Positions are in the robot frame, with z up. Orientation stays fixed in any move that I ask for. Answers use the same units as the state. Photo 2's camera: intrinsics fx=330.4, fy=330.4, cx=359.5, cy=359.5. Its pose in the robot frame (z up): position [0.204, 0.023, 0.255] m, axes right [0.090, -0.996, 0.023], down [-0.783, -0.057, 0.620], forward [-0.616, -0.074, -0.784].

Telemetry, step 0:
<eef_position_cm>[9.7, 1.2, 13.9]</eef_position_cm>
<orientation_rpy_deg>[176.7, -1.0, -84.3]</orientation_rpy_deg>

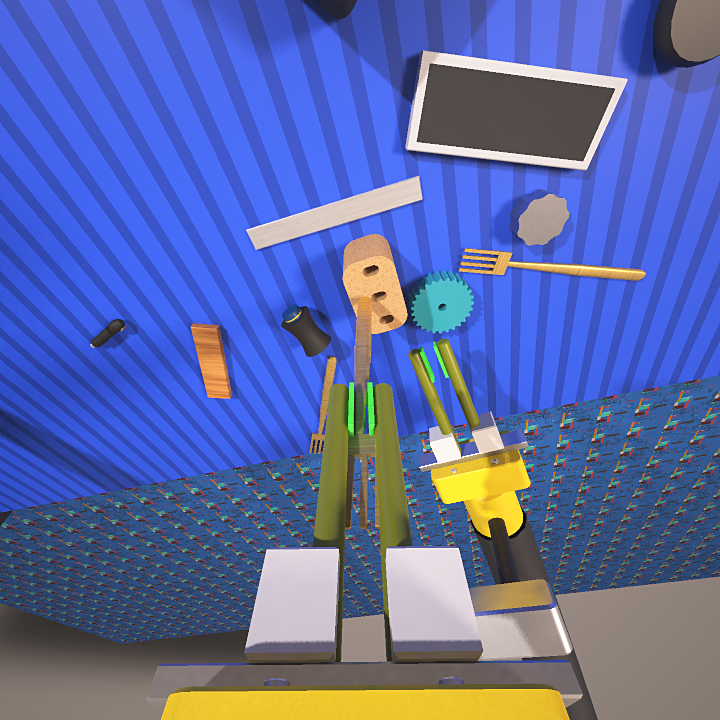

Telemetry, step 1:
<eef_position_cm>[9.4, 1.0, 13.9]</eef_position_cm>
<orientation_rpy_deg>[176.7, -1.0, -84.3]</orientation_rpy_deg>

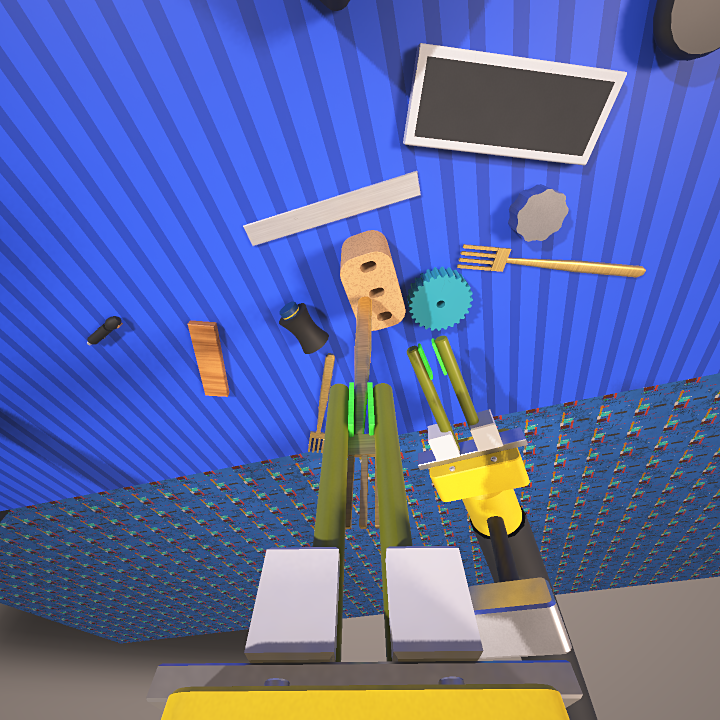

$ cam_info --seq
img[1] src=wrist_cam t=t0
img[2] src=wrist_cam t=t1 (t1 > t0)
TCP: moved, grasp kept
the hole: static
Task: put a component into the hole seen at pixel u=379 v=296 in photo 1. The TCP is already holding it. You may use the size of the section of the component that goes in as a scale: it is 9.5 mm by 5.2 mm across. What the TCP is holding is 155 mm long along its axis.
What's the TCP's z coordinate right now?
13.9 cm
